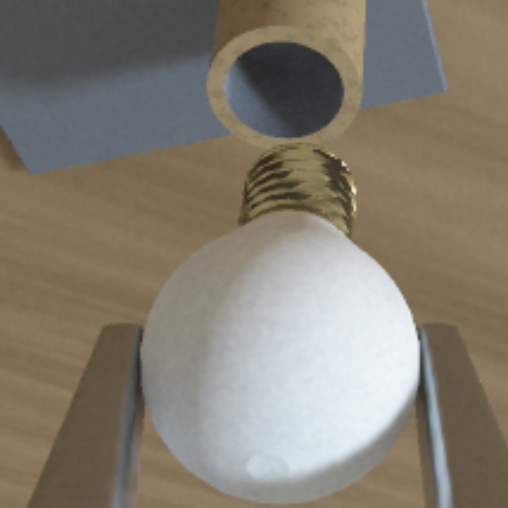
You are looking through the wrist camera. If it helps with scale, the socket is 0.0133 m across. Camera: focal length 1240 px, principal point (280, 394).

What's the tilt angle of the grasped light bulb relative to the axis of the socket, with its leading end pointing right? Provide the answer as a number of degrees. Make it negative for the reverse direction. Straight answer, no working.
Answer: +1
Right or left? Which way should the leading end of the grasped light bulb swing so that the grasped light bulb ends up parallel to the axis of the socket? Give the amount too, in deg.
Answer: 1° left
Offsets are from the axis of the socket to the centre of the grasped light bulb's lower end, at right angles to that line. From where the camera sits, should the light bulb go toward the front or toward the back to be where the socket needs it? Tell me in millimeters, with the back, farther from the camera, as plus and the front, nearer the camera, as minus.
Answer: -2.0 mm
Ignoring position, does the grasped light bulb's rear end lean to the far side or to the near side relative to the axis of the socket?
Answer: near side
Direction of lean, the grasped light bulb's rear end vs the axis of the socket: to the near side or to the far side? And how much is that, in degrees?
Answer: 7° to the near side
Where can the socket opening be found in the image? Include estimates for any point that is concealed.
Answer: (284, 91)
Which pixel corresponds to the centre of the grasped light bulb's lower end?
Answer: (300, 187)
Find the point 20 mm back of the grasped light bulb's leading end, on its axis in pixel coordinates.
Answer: (285, 313)
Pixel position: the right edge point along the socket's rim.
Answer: (343, 97)
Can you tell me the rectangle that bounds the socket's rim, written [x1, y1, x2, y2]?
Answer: [224, 41, 343, 138]
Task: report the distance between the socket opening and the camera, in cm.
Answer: 14.1 cm
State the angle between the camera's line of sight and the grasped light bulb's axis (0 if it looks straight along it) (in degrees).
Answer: 36
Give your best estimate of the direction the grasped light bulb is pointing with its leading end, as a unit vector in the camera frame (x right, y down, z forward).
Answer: [0.08, -0.71, 0.70]
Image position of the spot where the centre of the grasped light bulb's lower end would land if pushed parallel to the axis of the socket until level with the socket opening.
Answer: (307, 108)
